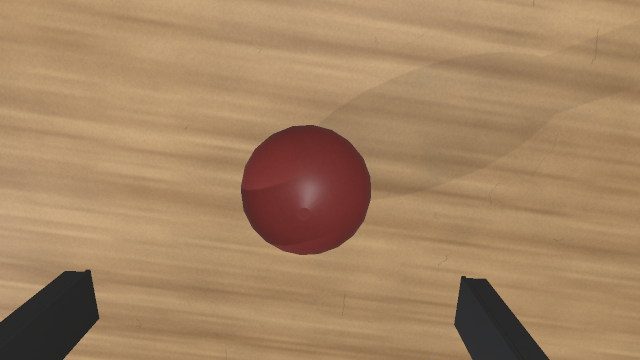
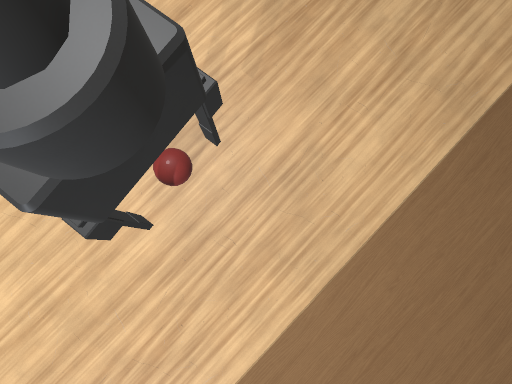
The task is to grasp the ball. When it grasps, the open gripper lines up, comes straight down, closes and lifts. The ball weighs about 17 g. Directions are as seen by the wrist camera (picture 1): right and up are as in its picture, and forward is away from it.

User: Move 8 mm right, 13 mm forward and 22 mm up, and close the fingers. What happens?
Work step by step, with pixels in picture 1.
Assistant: Open fingertips: [149, 202] and [468, 208]
Their height above the table: 22 mm
Way in: clear.
The fingers overlap it by 15 mm from their tips.
Width at the pads: 35 mm
Once gripped, the pads press on it about 10° from head-on.
Weight: about 17 g
Center of mass: [306, 189], 3 mm horizontally from the middle of where it's gripped
The pads can hold that.
Answer: It's held firmly, and lifts cleanly.

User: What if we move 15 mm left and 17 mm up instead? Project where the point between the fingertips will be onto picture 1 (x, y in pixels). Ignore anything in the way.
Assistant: [215, 230]

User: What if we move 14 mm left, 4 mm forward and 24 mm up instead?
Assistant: [224, 202]
